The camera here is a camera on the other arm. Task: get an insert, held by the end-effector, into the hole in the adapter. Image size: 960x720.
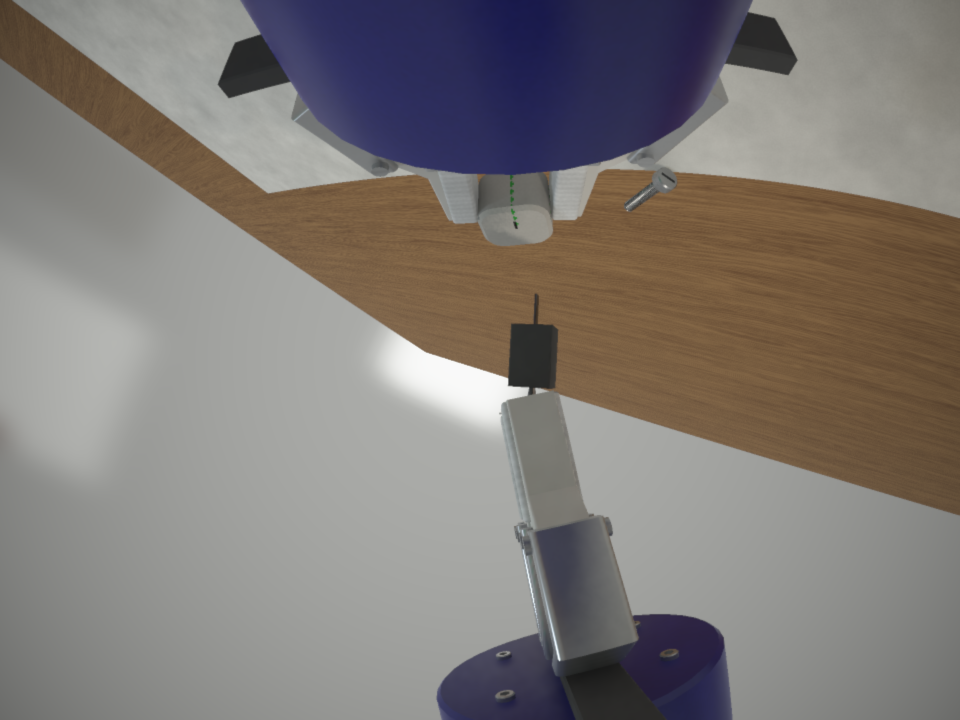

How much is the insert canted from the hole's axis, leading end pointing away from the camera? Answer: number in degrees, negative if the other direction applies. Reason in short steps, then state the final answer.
If it were straight, the insert would be seen about 64° from end-on
It's seen about 79° from end-on
Its tail end leans 79 - 64 = 15° farther from the camera, so its leading end points closer to the camera
Final answer: -15
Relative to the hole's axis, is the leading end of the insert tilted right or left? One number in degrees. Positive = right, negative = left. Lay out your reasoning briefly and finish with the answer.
Leading end at [536, 294]
20 mm back along its center line: [533, 363]
If it were straight, that would be at [538, 360]
The difference has a component of 4.2 px left
At about 3.56 px/mm, that's 4.2 / 3.56 = 1.2 mm
Its tail end leans asin(1.2 / 20) = 3° that way, so its leading end points right
Final answer: +3
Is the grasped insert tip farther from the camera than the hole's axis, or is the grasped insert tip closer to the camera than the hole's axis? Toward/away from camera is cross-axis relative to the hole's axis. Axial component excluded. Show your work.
Leading end at [536, 294], hole at [515, 225]
Gap along the axis ≈ 23.9 mm
Pushed straight in, it lands at [534, 226]
Its miss has a component of 1.8 px farther from the camera
Scale that way ≈ 1.79 px/mm
Offset = 1.8 / 1.79 = 1.0 mm
Final answer: Farther
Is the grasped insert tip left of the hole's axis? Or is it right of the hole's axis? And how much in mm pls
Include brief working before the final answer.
Leading end at [536, 294], hole at [515, 225]
Gap along the axis ≈ 23.9 mm
Pushed straight in, it lands at [534, 226]
Its miss has a component of 19.2 px right
Scale that way ≈ 3.21 px/mm
Offset = 19.2 / 3.21 = 6.0 mm
Final answer: 6.0 mm right
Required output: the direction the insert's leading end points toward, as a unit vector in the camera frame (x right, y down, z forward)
[0.06, -1.00, 0.04]
